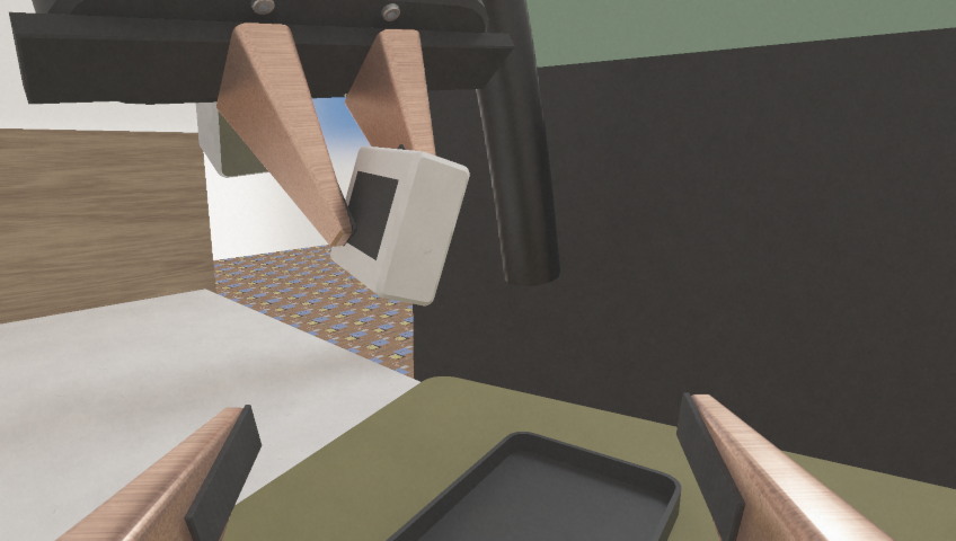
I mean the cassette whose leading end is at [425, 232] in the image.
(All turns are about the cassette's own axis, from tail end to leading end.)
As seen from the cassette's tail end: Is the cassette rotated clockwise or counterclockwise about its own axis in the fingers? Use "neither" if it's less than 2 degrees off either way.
Counterclockwise

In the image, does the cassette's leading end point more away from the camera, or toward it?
Toward

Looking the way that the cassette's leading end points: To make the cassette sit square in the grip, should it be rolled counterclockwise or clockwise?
Clockwise

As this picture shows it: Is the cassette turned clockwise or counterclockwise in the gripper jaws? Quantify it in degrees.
Clockwise, 23 degrees

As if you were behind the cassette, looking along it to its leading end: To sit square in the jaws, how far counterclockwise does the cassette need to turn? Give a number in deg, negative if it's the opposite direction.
-23
